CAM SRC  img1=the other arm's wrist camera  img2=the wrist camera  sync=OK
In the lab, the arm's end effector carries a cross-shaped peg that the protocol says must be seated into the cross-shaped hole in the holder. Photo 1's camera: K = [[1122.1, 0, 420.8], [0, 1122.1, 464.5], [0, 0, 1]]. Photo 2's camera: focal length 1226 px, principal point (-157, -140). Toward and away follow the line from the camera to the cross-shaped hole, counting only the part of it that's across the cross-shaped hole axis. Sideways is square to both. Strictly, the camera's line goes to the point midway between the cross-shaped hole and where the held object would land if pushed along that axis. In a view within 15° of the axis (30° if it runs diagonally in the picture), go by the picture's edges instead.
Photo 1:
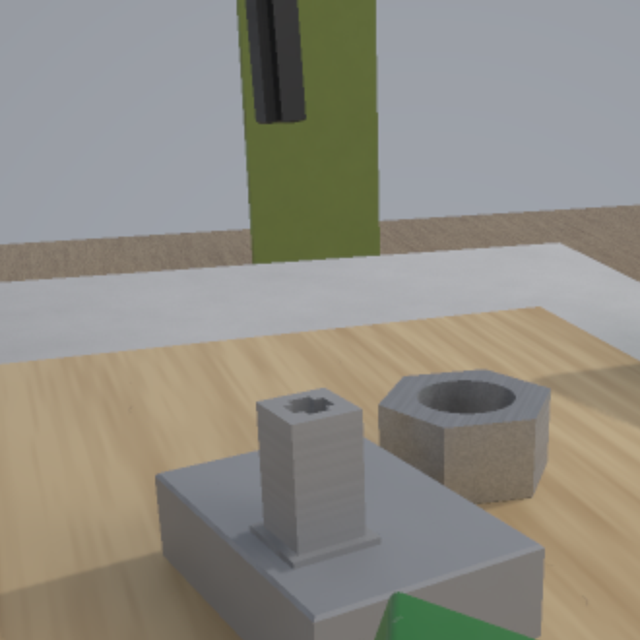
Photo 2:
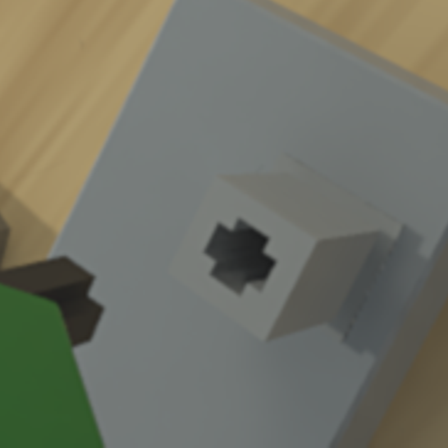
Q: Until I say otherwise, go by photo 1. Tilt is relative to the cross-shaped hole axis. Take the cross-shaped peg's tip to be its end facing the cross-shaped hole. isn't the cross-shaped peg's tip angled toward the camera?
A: yes
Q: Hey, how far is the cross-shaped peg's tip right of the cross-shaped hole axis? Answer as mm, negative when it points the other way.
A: -2.3
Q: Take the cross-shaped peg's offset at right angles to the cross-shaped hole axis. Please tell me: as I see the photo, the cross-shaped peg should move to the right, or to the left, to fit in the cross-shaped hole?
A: To the right
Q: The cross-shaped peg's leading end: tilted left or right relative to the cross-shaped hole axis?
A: right
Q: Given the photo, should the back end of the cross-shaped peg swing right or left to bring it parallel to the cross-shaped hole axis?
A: right
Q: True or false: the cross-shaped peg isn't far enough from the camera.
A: True
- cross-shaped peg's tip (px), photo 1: (281, 122)
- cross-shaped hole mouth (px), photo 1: (308, 405)
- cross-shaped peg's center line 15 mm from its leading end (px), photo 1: (272, 18)
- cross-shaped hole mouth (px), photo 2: (239, 256)
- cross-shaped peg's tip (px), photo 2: (67, 300)
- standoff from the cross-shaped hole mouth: 47.9 mm
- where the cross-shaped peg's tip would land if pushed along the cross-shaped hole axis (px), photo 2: (267, 263)
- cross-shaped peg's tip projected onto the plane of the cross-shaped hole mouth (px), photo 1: (295, 410)
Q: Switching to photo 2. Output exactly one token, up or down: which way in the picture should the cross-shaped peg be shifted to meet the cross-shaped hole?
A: up
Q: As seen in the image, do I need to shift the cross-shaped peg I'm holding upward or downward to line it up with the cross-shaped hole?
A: upward
